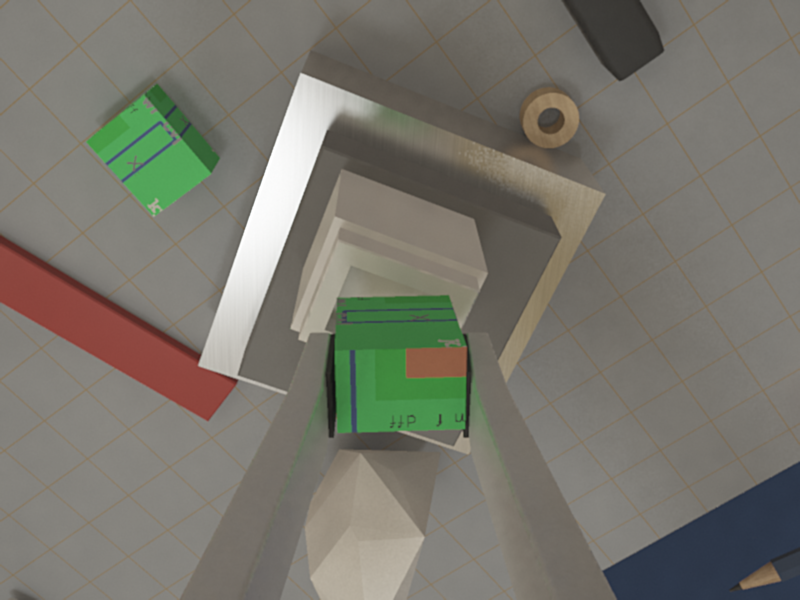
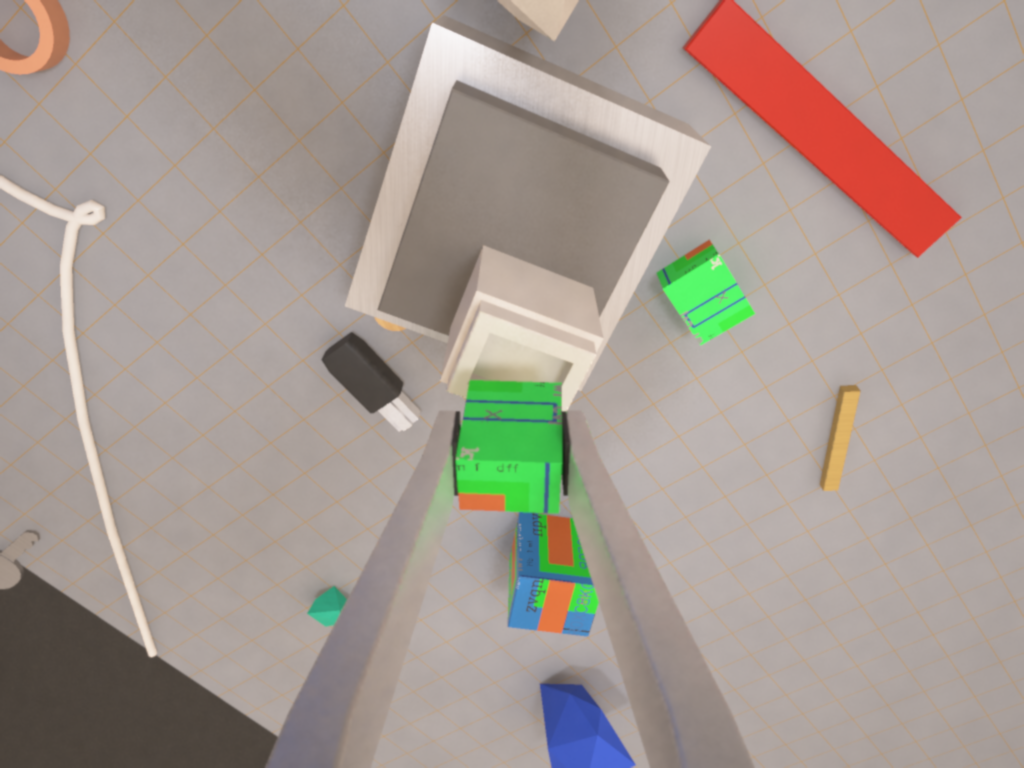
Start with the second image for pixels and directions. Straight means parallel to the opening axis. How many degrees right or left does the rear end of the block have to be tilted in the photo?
2.3° right.

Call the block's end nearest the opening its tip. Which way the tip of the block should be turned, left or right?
It should be turned to the left.

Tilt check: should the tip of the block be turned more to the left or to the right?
left

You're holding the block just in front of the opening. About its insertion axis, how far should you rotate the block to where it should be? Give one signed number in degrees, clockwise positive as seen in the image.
+22.0°

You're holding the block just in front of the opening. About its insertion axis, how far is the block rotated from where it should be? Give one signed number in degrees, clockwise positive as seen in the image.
-22.0°

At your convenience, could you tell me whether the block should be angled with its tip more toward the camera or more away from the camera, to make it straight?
Away

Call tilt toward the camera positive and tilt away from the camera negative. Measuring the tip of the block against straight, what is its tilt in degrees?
+6.9°

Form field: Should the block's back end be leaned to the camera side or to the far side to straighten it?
The back end should be leaned 6.9° to the camera side.

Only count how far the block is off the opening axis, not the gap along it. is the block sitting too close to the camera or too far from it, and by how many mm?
too far from the camera, 2.5 mm

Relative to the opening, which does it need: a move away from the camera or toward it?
toward

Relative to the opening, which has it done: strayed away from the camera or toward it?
away

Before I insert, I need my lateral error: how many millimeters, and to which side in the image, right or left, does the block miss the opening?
1.1 mm, left

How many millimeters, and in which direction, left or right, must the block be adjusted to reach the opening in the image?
1.1 mm, right
